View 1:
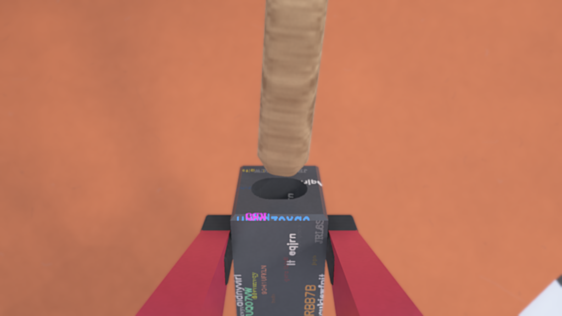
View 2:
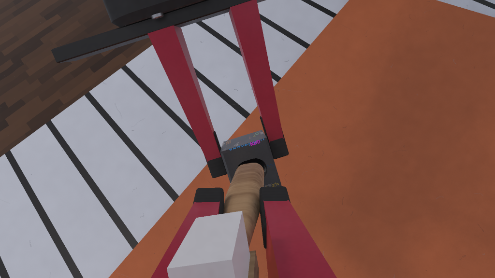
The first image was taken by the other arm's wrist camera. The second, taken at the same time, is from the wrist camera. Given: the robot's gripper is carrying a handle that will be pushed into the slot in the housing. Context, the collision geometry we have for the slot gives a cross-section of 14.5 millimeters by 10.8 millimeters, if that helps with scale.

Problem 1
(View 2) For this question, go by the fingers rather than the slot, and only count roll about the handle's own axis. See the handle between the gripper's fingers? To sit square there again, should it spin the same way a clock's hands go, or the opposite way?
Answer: It should spin the same way as a clock's hands, by 9°.

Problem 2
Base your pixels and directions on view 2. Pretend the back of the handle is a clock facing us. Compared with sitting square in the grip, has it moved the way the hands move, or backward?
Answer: It has moved backward, 9°.

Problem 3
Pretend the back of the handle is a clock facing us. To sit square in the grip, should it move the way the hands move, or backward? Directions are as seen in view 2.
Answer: It should move the way the hands move, 9°.

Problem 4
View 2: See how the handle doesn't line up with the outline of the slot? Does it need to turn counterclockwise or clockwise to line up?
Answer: counterclockwise

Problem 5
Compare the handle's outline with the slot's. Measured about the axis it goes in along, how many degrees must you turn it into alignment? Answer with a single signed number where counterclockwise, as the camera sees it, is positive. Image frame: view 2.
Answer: +8 degrees

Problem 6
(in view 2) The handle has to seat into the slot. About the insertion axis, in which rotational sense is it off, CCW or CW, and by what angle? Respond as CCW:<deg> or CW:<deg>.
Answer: CW:8

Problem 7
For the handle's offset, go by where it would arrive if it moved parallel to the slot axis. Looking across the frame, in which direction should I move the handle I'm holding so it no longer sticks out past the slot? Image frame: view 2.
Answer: To the right.

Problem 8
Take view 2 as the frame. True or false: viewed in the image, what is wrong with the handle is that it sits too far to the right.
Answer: False

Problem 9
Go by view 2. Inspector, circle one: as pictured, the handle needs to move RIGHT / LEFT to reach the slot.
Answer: Right

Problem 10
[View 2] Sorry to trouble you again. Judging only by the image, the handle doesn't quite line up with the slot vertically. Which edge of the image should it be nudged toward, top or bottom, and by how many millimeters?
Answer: Bottom, 1.1 mm

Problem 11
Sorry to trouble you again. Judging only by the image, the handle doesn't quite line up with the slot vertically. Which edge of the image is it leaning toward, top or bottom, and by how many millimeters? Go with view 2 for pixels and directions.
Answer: Top, 1.1 mm

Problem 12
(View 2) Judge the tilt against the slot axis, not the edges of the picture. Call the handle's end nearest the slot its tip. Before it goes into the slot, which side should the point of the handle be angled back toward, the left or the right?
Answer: It should be angled back toward the left.

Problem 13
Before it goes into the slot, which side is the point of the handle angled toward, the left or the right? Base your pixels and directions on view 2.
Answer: It's angled toward the right.

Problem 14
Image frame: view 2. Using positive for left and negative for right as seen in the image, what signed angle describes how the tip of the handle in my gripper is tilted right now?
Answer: -5°
